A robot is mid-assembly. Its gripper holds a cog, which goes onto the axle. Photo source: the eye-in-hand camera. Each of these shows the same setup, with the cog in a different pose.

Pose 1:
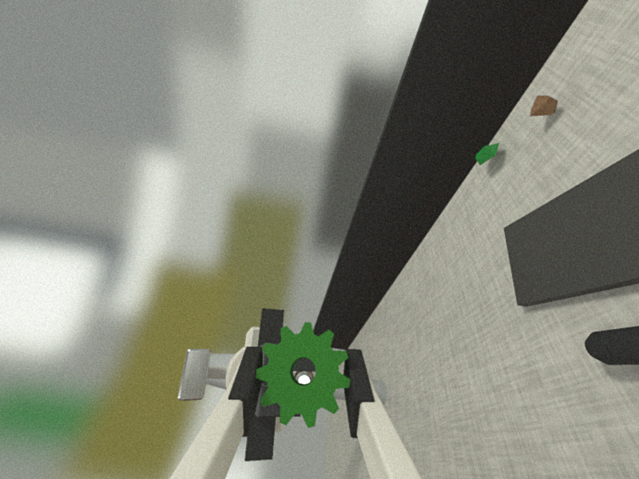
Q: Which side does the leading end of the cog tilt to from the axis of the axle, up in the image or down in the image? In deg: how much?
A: 1° up
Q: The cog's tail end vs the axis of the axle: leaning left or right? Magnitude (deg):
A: 3° left
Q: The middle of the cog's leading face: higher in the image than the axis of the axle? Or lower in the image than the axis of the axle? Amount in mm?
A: 5.2 mm higher
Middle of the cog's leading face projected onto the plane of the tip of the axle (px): (304, 370)
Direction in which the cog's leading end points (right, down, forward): [-0.01, 0.43, 0.90]

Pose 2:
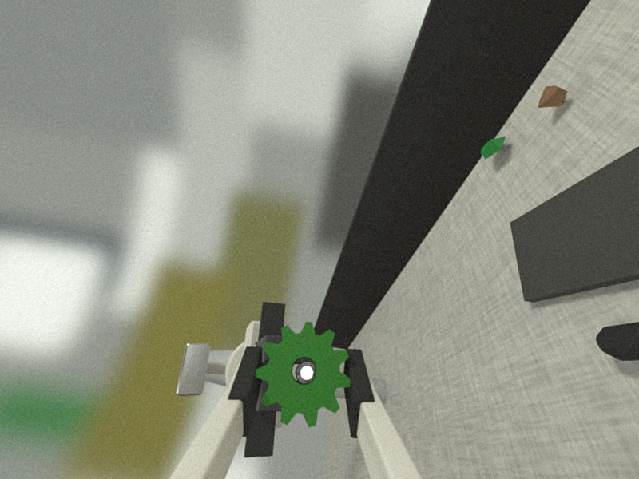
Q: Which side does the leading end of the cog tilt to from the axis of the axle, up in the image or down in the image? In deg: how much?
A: 0°
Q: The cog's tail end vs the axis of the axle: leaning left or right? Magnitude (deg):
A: 0°
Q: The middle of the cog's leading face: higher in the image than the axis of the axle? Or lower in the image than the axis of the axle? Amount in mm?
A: 0.9 mm higher
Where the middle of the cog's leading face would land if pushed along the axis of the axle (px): (303, 370)
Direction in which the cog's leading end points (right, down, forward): [-0.05, 0.44, 0.89]

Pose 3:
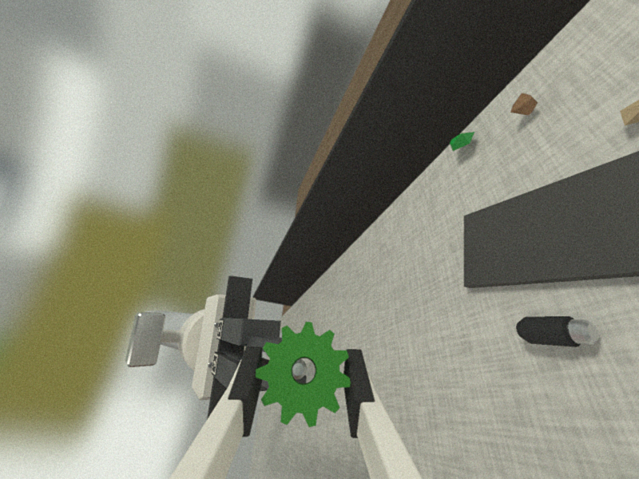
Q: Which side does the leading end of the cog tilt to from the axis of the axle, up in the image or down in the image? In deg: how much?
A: 9° down
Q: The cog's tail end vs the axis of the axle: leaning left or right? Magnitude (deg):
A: 13° left
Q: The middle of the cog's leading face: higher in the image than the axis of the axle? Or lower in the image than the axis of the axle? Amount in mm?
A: 0.3 mm higher
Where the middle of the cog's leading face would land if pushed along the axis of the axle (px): (301, 368)
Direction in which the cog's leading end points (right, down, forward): [-0.05, 0.44, 0.89]

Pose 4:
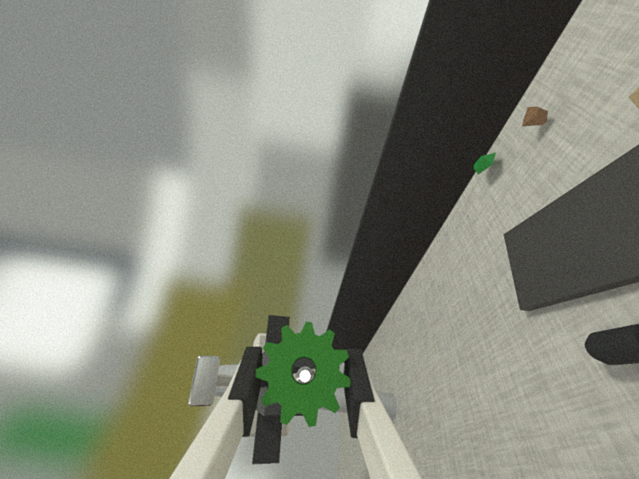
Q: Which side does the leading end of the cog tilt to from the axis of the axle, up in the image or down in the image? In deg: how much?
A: 3° up
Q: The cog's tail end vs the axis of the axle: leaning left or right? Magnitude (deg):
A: 2° right
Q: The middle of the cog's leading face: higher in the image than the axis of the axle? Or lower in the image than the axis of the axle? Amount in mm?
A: 1.4 mm higher
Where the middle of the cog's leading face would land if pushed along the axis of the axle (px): (305, 373)
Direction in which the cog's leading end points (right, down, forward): [-0.05, 0.44, 0.89]

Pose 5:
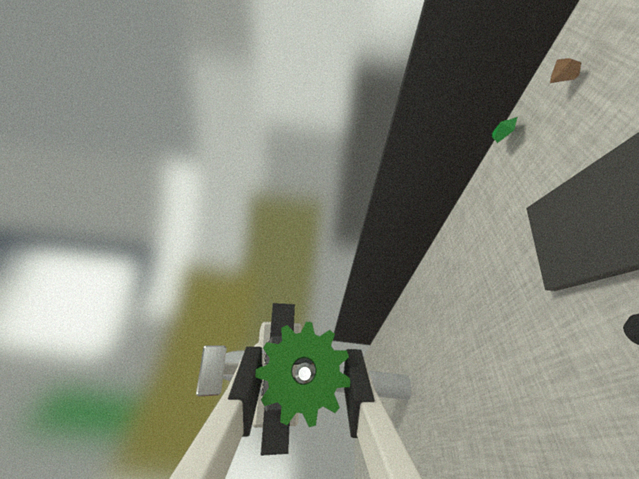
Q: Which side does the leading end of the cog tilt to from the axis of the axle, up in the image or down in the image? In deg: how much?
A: 1° down
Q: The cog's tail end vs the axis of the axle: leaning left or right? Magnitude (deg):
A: 5° right
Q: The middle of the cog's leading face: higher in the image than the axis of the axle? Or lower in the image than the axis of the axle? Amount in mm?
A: 1.4 mm higher
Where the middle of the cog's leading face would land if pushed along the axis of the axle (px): (304, 370)
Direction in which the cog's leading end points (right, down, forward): [-0.05, 0.44, 0.89]
